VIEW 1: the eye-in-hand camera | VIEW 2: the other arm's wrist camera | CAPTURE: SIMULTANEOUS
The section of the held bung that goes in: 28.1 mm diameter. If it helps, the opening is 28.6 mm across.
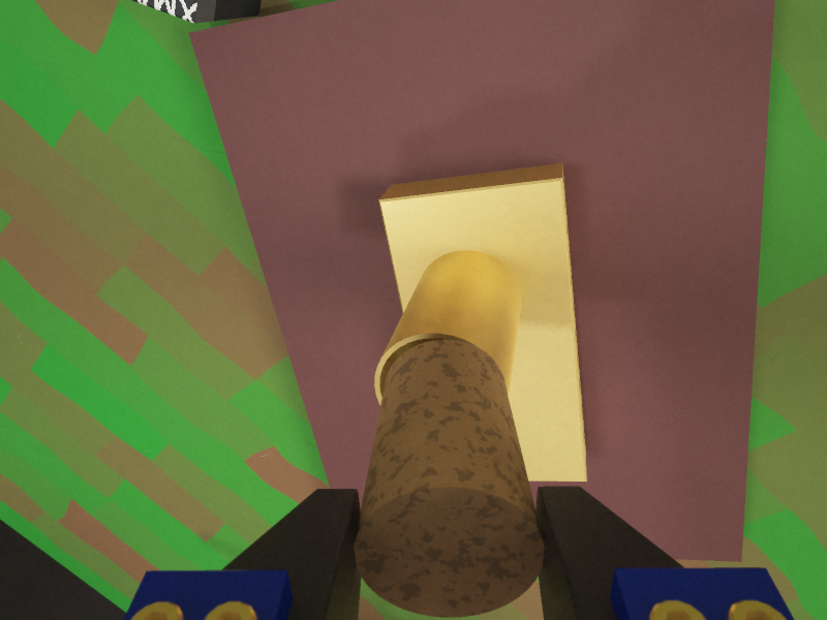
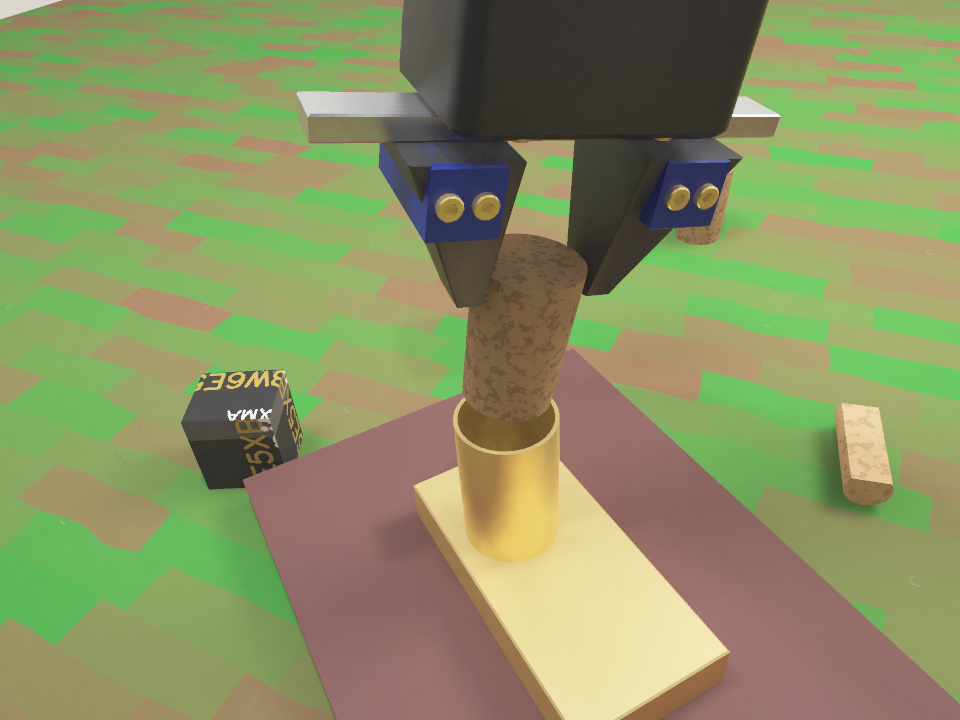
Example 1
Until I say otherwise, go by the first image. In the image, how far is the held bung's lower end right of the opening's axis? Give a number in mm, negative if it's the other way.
+0.9
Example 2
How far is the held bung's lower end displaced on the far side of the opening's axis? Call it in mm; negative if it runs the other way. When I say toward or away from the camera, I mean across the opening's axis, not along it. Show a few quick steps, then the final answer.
The first image: tip at [444, 390], opening at [439, 392]
The second image: tip at [506, 391], opening at [506, 416]
Let g be the gap along the axis, d the offset away from the first image's camera, and s the offset to the right in the first image
s ≈ 0.9 mm
In the first image it looks -0.6 mm out along the axis: 0.59 g + 0.8 d = -0.6
In the second image it looks 7.1 mm out along the axis: 0.73 g - 0.68 d + 0.05 s = 7.1
Solving: g = 5.3 mm, d = -4.7 mm
So: -4.7
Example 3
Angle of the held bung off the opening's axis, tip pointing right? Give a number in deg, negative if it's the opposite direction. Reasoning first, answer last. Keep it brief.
Tip at [444, 390]
30 mm back along its center line: [447, 492]
If it were straight, that would be at [415, 487]
The difference has a component of 31.5 px right
At about 5.71 px/mm, that's 31.5 / 5.71 = 5.5 mm
Its rear end leans asin(5.5 / 30) = 11° that way, so its tip points left
So: -11
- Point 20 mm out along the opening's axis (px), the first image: [422, 448]
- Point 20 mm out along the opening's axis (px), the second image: [503, 362]
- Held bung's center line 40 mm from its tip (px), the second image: [528, 273]
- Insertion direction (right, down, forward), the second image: [0.06, 0.78, 0.62]
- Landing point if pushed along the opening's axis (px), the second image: [507, 405]
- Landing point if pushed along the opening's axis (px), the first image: [448, 377]
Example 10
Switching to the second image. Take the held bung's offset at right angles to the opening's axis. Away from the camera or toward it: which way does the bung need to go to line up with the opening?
toward
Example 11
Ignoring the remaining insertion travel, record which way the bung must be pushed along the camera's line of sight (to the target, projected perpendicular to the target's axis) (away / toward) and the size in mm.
Toward, 4.7 mm
